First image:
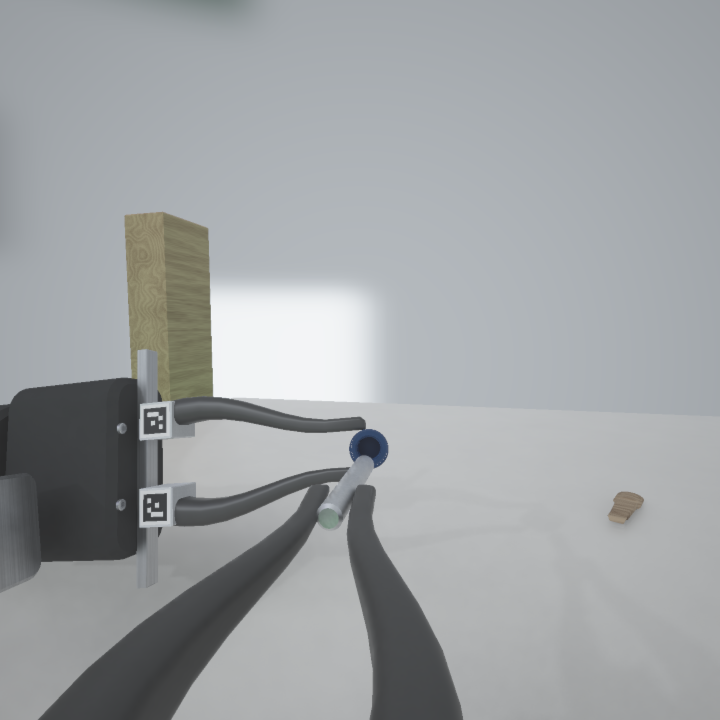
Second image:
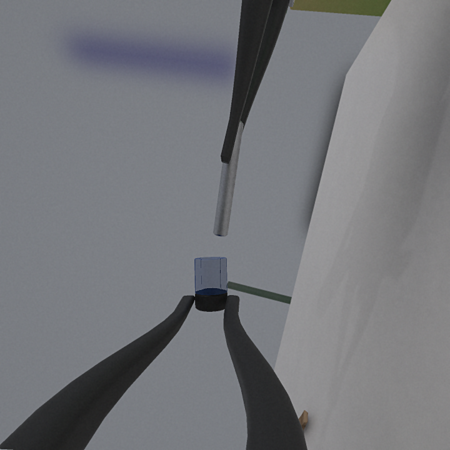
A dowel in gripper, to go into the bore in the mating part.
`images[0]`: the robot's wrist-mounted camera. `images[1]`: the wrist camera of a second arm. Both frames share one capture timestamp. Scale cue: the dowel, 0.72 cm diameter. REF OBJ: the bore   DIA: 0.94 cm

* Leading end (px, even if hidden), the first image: (364, 464)
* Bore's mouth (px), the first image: (368, 448)
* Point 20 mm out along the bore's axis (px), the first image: (368, 450)
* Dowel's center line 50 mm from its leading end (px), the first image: (331, 513)
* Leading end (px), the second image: (220, 235)
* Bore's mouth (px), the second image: (210, 258)
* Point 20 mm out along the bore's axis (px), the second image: (209, 217)
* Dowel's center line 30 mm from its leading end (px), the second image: (228, 172)
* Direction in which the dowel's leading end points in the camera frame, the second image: [-0.14, 0.98, 0.14]
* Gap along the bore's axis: 0.011 m
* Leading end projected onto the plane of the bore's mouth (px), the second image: (220, 258)
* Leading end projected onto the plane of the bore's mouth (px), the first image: (365, 462)
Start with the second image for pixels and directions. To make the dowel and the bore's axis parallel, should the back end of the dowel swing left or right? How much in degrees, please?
Left, 9°
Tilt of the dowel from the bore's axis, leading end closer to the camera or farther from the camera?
Farther
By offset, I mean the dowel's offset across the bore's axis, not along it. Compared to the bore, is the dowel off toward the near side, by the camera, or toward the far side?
Toward the near side, 2 mm.
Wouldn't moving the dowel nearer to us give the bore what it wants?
No
